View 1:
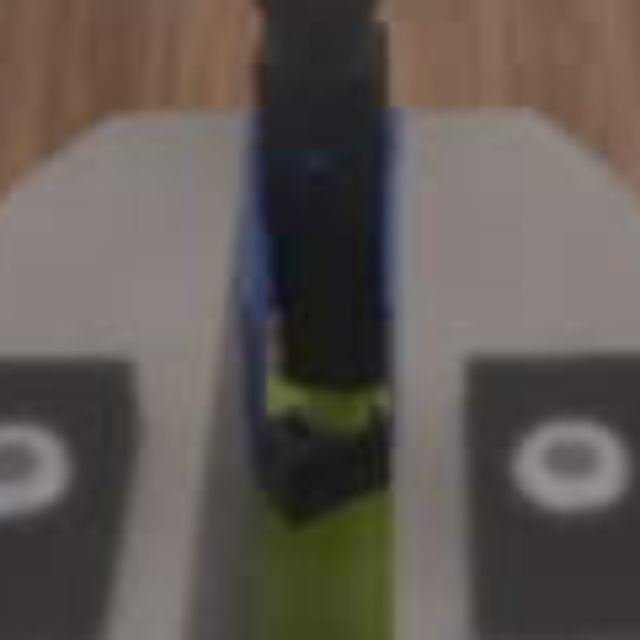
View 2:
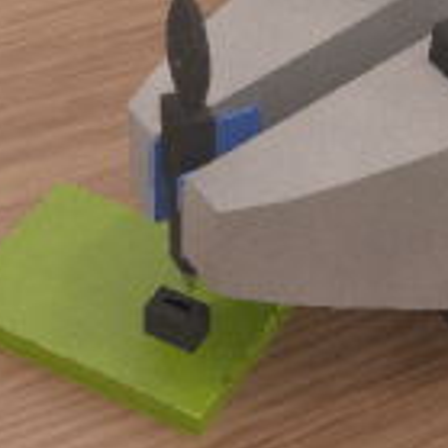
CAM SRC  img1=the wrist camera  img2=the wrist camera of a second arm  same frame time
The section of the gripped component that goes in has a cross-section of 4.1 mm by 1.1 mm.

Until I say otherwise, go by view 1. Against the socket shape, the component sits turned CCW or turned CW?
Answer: CW

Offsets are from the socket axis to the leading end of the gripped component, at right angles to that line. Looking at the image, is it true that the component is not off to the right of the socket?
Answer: No

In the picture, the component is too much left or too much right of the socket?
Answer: Too much right

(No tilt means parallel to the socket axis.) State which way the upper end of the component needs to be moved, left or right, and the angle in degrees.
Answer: Left, 2 degrees

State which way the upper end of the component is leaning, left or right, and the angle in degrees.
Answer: Right, 2 degrees

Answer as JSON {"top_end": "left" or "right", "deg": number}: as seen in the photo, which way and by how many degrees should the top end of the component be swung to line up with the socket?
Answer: {"top_end": "left", "deg": 2}

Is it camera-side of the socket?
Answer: Yes.

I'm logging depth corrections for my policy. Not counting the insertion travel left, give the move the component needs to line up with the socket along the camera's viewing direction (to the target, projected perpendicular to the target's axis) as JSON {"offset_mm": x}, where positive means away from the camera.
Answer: {"offset_mm": 2.3}

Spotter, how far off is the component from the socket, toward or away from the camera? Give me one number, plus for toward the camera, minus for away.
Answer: +2.3 mm
